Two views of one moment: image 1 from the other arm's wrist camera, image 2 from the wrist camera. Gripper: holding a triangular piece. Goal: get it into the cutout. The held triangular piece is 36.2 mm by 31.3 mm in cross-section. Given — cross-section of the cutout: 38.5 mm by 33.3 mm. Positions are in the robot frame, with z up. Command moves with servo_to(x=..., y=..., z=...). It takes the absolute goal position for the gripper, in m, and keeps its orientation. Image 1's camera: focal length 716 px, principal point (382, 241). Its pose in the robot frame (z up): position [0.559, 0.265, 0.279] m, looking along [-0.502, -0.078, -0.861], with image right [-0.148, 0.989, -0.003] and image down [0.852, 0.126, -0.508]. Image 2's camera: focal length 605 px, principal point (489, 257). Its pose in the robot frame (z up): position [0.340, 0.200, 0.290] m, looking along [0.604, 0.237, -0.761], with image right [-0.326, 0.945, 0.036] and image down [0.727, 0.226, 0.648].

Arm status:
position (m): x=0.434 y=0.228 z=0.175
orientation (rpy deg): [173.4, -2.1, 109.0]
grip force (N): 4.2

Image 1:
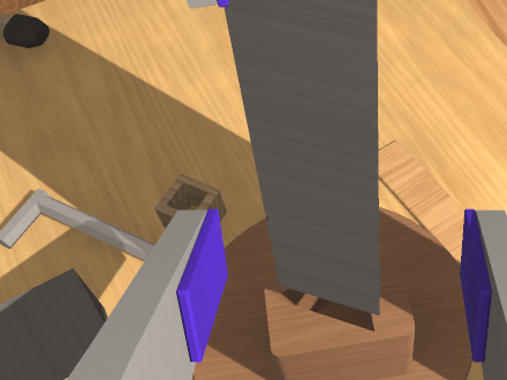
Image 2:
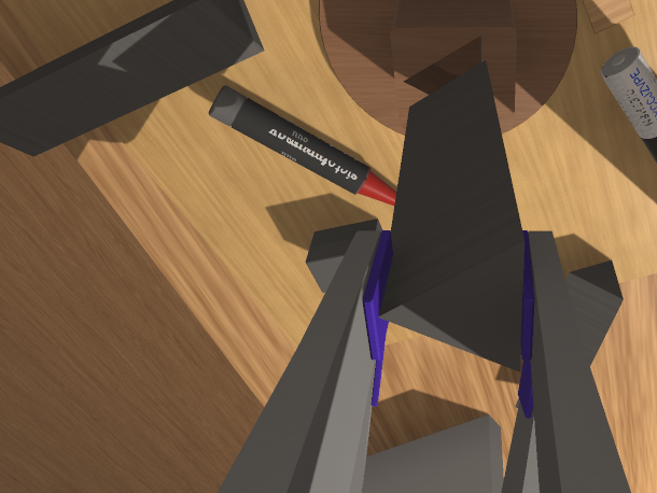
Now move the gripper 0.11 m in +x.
servo_to(x=0.544, y=0.228, z=0.175)
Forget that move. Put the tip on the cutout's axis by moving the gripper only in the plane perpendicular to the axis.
servo_to(x=0.431, y=0.225, z=0.175)
